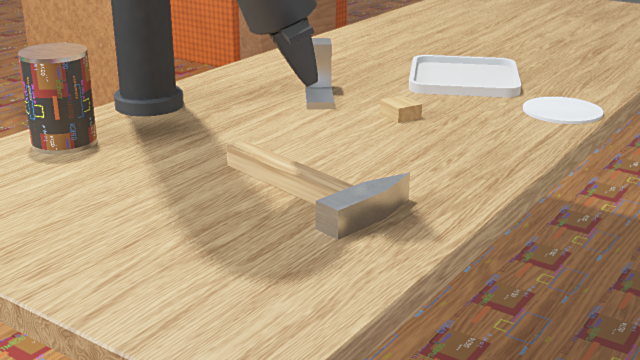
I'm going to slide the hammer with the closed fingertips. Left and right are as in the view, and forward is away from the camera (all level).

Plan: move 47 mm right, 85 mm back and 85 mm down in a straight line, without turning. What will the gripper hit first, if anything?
The hammer
